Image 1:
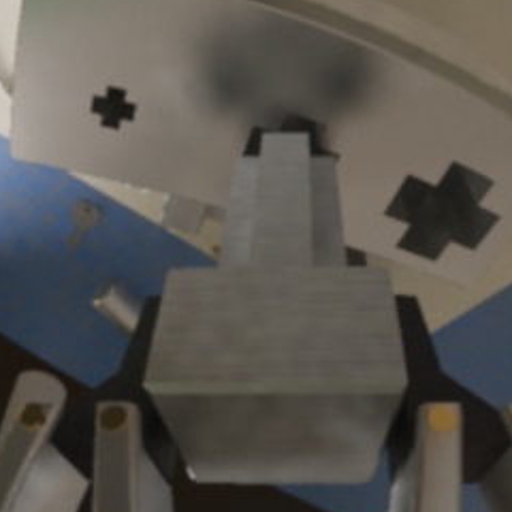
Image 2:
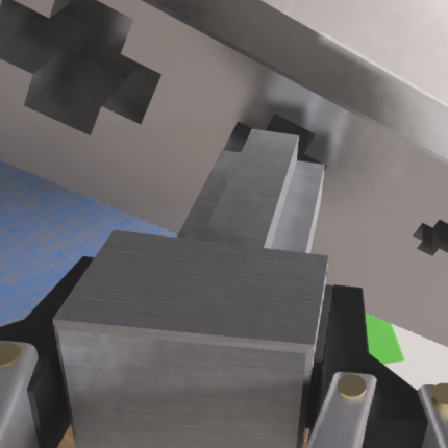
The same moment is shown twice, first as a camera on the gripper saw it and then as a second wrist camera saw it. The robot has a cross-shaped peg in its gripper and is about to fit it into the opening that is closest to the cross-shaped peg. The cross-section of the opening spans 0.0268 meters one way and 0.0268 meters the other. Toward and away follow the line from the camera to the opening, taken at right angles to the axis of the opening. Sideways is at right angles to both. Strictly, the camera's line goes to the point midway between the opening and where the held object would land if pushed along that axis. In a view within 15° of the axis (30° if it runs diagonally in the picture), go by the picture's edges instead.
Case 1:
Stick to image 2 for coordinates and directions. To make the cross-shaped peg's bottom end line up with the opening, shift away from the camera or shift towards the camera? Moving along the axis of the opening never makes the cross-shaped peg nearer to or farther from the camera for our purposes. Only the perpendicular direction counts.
away

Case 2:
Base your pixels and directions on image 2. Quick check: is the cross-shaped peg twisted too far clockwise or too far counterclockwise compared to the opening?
counterclockwise

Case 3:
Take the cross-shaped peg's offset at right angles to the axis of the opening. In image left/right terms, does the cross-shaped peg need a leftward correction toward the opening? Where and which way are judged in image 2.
Yes

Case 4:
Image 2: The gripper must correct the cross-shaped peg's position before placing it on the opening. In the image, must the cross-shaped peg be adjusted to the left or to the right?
To the left

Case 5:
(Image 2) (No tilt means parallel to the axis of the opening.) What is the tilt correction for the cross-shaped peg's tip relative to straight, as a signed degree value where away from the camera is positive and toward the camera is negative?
-3°

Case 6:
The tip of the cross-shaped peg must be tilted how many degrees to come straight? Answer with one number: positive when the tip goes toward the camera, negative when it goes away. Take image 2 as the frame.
+3°

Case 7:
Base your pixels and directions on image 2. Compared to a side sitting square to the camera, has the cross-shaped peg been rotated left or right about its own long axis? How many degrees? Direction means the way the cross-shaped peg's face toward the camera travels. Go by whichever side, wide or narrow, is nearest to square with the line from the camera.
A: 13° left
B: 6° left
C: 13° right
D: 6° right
A
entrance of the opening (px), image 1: (290, 156)
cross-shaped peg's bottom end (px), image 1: (286, 174)
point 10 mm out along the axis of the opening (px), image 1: (290, 173)
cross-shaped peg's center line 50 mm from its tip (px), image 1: (282, 309)
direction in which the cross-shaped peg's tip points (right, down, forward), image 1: [0.00, -0.82, 0.57]
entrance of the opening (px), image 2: (274, 160)
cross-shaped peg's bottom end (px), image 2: (272, 176)
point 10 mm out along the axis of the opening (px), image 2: (267, 179)
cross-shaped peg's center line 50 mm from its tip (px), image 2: (230, 298)
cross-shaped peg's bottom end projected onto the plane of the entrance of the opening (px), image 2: (279, 158)
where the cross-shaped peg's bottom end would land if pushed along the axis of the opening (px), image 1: (286, 158)

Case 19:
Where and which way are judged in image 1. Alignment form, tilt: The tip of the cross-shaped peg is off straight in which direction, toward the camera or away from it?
The tip is off straight by 3° toward the camera.

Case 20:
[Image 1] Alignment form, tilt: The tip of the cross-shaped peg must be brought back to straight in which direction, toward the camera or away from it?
The tip must be brought back 3° away from the camera.
